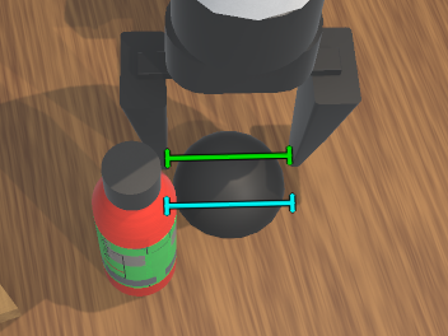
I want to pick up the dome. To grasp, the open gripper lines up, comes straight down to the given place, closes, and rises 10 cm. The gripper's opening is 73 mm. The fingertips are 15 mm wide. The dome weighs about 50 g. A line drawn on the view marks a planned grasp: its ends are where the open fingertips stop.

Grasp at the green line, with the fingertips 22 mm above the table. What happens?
It slips out of the fingers as they lift.
